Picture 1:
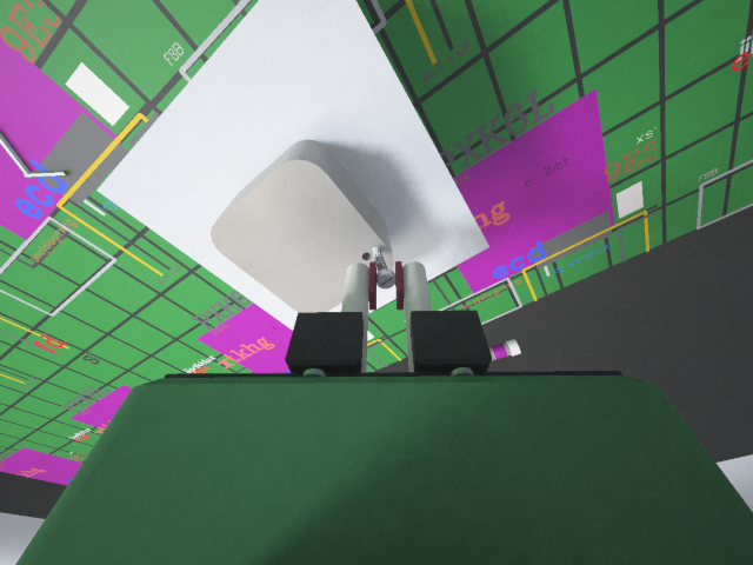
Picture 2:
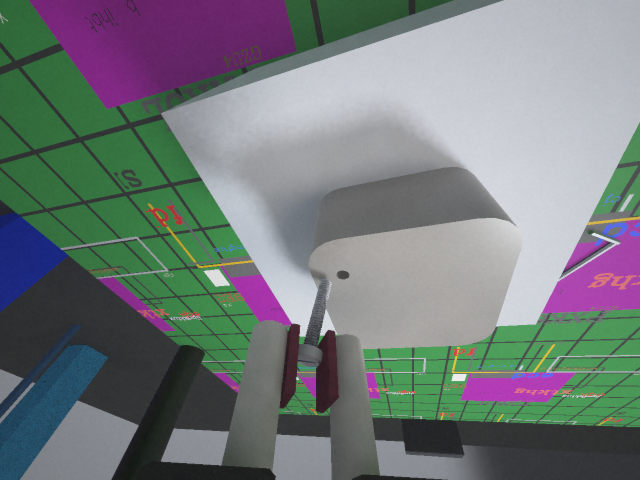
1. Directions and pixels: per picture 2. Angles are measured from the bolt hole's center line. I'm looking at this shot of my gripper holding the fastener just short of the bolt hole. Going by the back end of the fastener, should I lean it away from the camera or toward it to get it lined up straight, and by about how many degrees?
Toward the camera, 3°
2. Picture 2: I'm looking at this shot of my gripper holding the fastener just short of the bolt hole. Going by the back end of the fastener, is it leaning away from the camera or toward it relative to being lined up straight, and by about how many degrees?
Away from the camera, 3°
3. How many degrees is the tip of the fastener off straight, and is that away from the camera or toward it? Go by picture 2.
3°, toward the camera
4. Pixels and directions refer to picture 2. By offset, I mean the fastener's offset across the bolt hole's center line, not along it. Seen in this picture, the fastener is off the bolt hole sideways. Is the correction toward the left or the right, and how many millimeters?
Toward the right, 5.4 mm
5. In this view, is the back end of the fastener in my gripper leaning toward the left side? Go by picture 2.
Yes
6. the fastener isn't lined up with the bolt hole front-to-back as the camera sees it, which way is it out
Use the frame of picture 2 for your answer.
back, away from the camera
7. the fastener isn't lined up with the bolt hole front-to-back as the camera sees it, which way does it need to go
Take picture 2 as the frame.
forward, toward the camera
